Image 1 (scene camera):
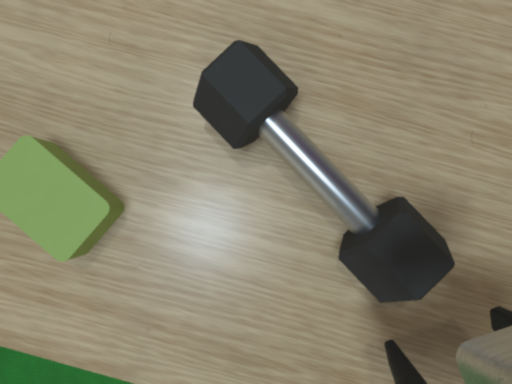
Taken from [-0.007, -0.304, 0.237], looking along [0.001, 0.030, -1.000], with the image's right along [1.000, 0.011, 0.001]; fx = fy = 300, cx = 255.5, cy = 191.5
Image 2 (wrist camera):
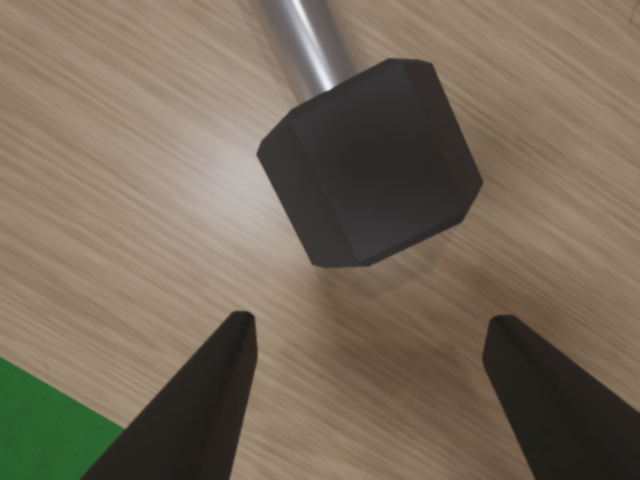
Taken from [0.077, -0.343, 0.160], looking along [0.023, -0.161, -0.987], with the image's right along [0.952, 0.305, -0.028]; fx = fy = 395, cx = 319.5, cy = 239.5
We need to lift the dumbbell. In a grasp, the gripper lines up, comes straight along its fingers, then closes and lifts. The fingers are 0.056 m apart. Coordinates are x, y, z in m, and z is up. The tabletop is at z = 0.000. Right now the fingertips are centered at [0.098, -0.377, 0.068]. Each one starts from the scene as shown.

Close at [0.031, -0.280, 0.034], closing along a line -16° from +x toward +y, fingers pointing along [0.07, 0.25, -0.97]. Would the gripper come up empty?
Yes.

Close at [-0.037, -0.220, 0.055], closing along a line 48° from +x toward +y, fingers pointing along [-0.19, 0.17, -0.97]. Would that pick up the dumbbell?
No.

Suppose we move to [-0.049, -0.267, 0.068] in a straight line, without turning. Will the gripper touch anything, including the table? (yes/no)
no

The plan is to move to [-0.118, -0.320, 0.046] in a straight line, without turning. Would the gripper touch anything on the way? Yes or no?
No
